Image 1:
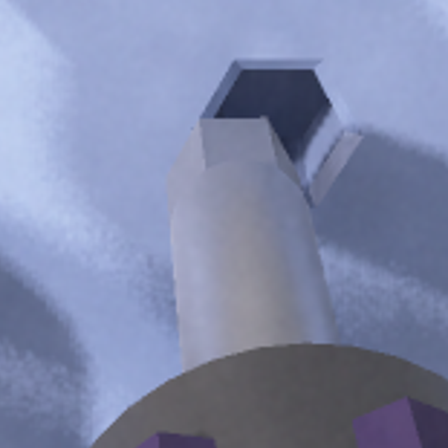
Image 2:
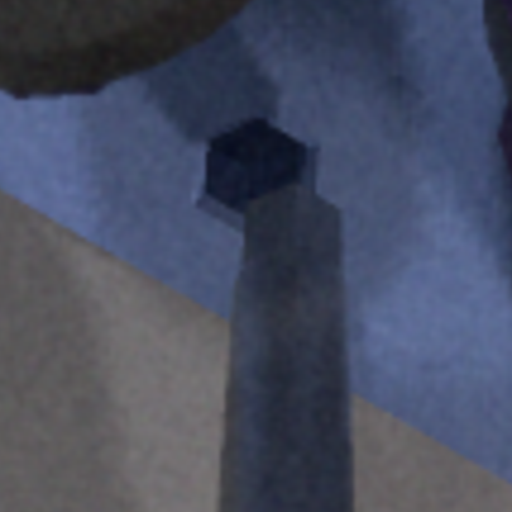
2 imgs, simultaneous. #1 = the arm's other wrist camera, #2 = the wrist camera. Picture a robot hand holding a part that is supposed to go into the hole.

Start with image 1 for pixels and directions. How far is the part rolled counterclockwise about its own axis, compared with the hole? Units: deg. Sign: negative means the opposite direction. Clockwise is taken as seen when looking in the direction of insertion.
0.3
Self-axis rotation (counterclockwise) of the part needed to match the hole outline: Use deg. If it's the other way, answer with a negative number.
-0.3
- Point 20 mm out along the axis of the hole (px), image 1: [286, 264]
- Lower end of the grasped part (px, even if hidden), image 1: [232, 174]
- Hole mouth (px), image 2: [255, 174]
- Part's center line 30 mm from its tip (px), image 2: [286, 466]
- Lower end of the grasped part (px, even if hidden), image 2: [291, 227]
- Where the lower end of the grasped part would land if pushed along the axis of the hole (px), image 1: [230, 138]
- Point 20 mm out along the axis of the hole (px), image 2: [265, 306]
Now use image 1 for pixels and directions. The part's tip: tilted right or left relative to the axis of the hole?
Left
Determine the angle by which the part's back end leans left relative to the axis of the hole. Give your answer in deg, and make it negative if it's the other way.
-2.6
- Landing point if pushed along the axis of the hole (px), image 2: [287, 191]
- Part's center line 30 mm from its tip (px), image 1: [263, 368]
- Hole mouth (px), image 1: [276, 135]
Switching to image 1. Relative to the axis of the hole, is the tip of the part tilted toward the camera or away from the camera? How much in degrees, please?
Away, 2.8°
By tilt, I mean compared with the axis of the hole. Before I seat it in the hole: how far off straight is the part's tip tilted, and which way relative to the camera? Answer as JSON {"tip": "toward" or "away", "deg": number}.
{"tip": "away", "deg": 2.8}
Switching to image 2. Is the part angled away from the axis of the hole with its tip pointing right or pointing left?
Right
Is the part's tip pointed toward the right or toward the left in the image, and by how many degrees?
Toward the right, 3.7°
